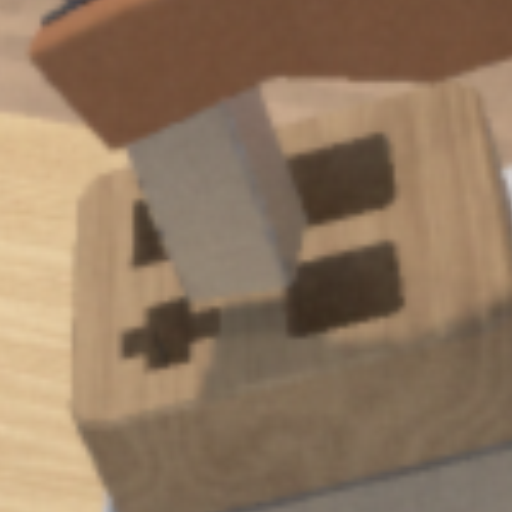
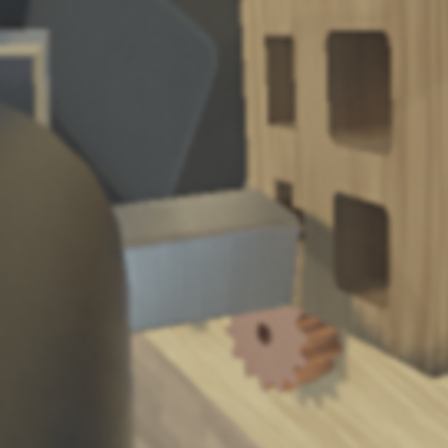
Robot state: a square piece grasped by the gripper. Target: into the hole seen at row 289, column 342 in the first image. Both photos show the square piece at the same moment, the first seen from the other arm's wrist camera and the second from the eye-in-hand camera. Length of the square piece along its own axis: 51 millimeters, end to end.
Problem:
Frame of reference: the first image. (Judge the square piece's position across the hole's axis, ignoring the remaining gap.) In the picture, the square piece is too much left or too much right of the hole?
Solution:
Too much left
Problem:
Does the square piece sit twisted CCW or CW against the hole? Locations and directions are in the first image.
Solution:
It sits twisted 10° CW.
